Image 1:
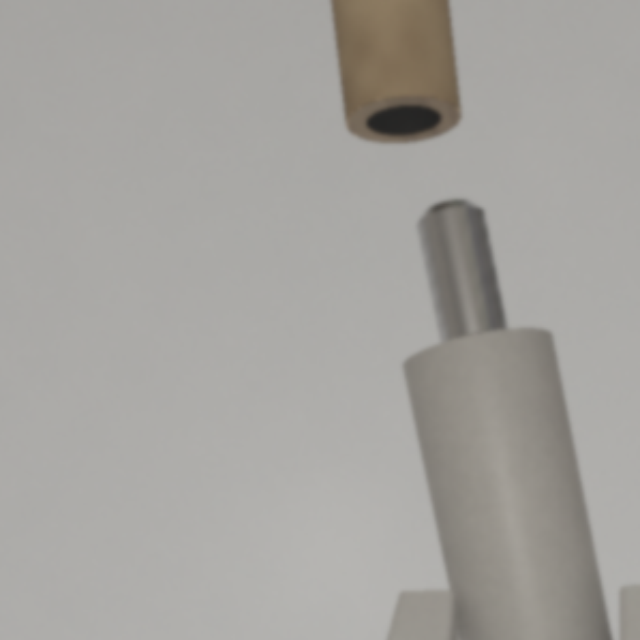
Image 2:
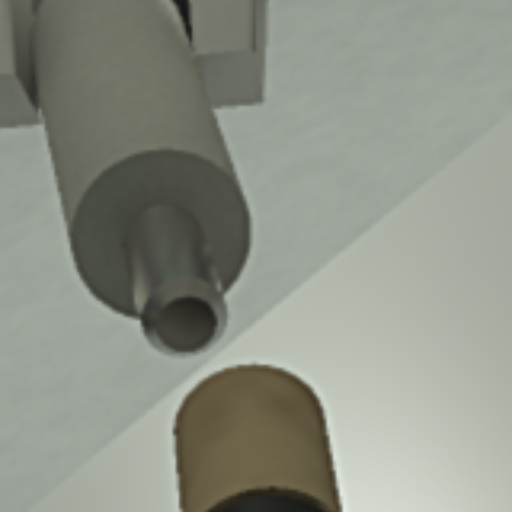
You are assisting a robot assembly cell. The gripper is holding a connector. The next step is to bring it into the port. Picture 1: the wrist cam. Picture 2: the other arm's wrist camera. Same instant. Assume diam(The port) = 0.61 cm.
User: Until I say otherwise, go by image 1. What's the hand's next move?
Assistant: Swing the connector's tail end 5° left, pivoting on its tip. Shift the connector 0.0027 m left and 0.0031 m farther from the camera. Then push it straight in.
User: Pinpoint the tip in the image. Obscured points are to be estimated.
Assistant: (448, 208)
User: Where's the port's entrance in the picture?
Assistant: (403, 120)
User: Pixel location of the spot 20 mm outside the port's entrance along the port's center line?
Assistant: (433, 377)
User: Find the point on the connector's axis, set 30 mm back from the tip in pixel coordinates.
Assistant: (526, 589)
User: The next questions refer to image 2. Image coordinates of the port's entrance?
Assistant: (250, 431)
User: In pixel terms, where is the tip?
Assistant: (186, 324)
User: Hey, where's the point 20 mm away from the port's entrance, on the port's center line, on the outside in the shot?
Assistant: (226, 259)
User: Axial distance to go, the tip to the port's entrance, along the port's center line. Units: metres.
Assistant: 0.0080 m
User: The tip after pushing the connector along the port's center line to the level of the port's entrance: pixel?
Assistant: (194, 398)
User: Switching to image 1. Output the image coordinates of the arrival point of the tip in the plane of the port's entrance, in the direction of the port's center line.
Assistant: (436, 100)
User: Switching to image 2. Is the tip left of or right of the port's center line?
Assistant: Left
